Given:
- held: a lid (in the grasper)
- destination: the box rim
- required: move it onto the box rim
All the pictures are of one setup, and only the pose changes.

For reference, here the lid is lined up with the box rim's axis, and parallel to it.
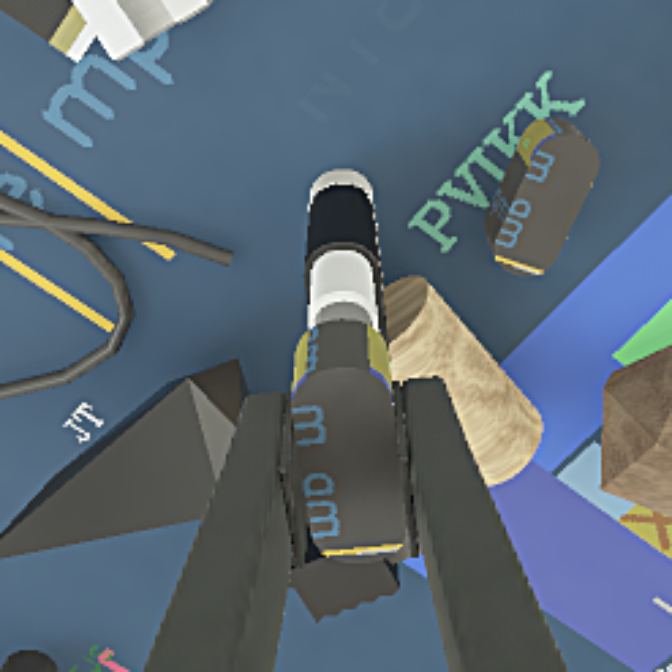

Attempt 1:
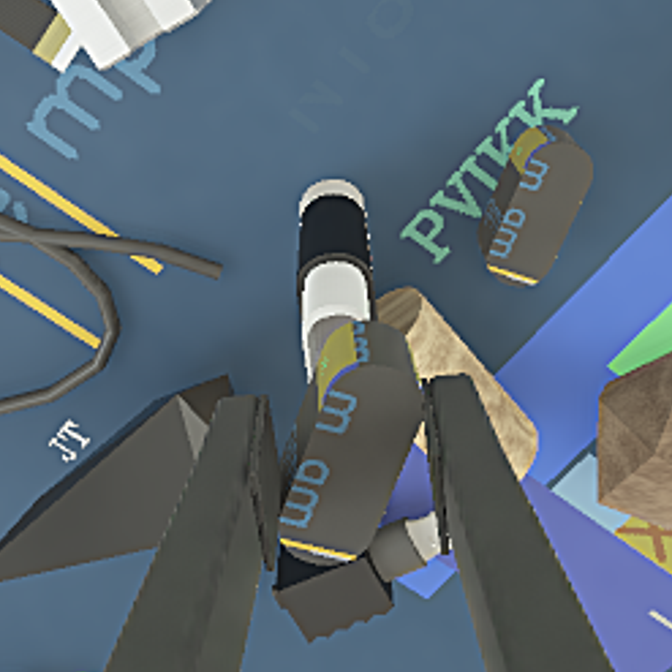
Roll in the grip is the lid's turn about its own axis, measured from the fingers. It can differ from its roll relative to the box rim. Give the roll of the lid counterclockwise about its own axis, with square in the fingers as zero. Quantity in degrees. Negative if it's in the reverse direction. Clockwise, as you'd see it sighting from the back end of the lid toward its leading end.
-26

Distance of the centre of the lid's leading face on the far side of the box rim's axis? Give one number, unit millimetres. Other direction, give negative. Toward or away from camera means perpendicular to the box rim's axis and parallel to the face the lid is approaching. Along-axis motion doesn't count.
-0.2

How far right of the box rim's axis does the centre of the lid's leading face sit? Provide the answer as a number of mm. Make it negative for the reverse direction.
0.0

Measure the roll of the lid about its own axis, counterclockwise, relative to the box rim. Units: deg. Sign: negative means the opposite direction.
-26

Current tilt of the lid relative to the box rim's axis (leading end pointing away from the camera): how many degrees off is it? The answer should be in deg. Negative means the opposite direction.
1
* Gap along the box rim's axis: 10.0 mm

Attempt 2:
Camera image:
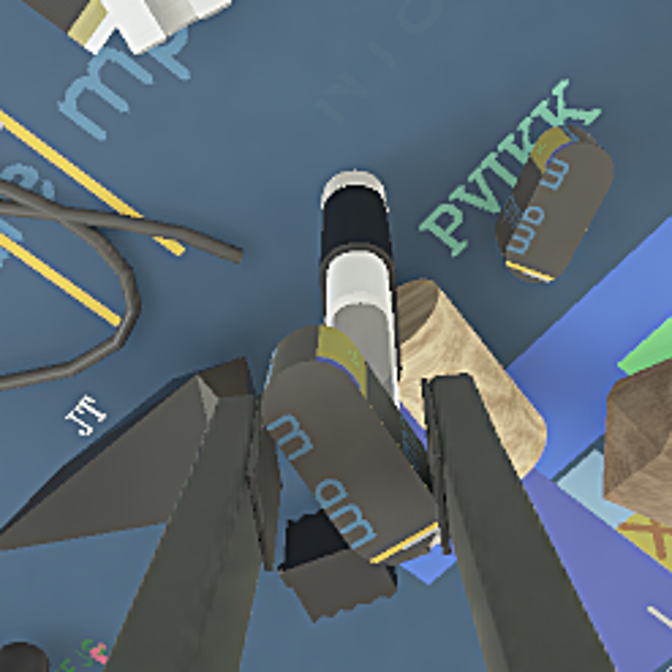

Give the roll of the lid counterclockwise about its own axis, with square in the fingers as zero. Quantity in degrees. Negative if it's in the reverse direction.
26

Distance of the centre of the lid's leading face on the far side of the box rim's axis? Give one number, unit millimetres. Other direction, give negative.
0.6

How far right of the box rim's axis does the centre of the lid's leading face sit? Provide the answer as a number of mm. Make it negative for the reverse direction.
-3.1

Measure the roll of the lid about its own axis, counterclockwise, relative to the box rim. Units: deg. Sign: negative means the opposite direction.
28

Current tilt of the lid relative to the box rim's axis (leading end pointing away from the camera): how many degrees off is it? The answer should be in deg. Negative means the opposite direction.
9
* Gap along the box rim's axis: 15.0 mm

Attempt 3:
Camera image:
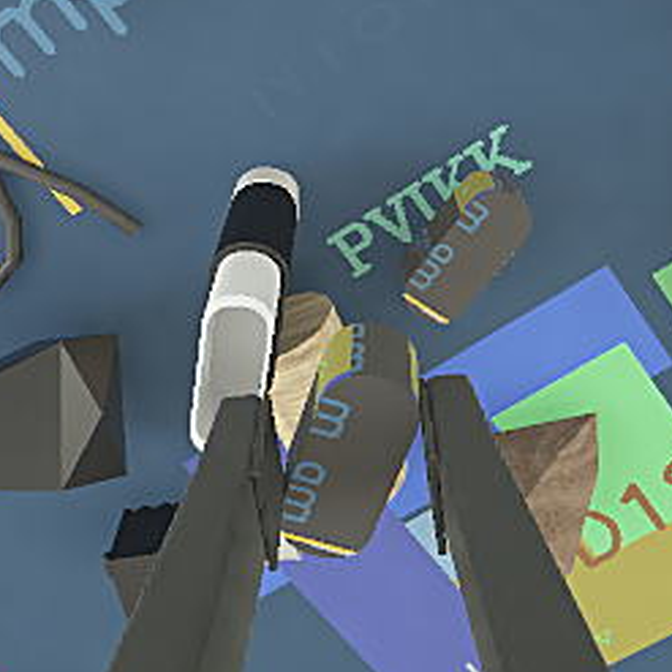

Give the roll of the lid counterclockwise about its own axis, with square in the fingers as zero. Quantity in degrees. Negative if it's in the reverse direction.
-24

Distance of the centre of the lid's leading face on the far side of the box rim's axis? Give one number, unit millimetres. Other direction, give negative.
1.0

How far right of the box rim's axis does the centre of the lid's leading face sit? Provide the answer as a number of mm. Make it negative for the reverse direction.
26.6

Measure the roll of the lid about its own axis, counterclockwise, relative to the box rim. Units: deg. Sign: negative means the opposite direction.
-9

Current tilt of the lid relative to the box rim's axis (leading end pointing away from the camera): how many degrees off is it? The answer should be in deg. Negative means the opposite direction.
-3
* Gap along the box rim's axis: 6.2 mm

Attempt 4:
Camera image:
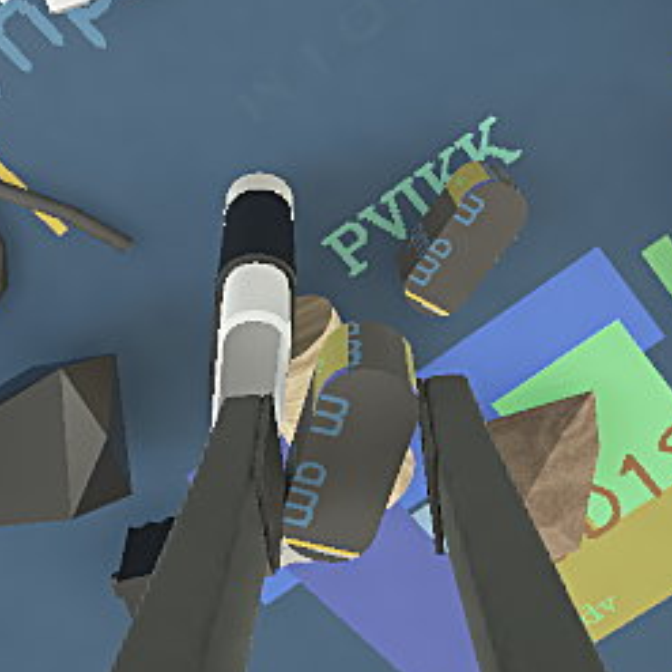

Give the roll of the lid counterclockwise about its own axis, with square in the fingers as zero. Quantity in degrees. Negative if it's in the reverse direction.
-22

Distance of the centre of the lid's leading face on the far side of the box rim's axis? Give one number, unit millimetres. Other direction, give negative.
2.9

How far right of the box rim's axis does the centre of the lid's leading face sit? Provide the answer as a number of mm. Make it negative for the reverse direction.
20.9

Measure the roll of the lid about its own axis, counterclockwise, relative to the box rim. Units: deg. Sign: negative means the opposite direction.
-9

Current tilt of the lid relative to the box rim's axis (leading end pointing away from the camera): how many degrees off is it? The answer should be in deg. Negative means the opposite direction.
1
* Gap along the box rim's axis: 4.6 mm

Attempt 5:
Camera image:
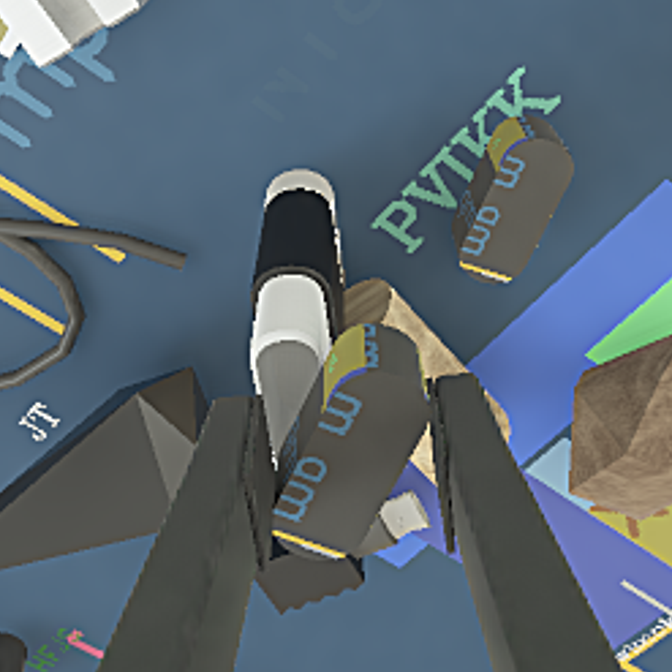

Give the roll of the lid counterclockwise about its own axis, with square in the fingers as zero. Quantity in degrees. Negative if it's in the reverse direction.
-31

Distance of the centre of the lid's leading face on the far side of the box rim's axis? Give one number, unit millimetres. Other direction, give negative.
-1.2

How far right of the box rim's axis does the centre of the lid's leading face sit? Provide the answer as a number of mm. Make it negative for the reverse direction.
11.4

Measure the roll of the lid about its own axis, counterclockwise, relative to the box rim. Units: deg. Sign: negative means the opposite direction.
-31

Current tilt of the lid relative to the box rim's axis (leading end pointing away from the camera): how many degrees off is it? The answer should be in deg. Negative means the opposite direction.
5
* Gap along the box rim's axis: 2.1 mm
